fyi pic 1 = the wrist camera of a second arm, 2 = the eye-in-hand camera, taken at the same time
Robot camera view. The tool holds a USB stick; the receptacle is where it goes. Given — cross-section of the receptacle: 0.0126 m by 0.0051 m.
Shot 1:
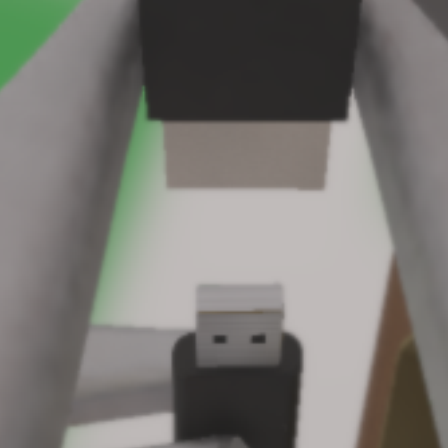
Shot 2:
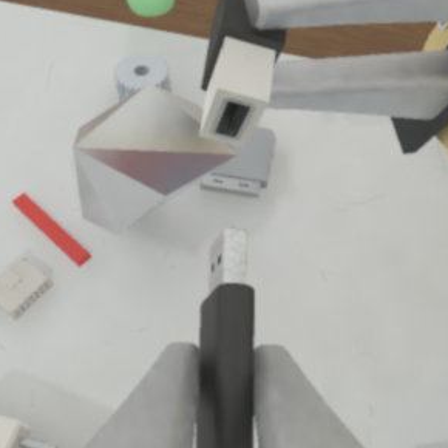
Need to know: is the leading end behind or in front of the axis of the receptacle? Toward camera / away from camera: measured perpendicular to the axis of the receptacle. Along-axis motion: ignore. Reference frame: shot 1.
in front

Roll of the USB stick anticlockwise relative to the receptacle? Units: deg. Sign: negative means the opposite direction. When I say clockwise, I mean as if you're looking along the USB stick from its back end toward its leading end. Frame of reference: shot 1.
-2

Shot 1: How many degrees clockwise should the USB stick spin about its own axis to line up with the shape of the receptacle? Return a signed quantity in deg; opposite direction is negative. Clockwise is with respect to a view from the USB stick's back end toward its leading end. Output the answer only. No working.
-2

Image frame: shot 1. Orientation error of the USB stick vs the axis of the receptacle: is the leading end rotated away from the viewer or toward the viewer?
away

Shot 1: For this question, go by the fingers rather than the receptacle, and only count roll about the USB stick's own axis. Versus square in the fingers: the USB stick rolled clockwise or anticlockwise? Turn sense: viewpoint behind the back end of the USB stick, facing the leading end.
clockwise
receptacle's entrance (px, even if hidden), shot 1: [245, 150]
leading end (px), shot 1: [239, 297]
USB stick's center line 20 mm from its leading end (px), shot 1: [236, 386]
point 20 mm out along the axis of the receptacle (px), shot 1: [244, 246]
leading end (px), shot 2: [227, 238]
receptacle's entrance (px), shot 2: [232, 120]
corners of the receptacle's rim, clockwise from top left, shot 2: [228, 100], [251, 106], [235, 137], [214, 132]
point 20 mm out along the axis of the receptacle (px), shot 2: [219, 201]
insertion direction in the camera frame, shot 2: [0.14, -0.94, 0.31]
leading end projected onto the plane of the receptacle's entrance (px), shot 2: [243, 121]
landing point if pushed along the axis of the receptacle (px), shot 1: [241, 168]
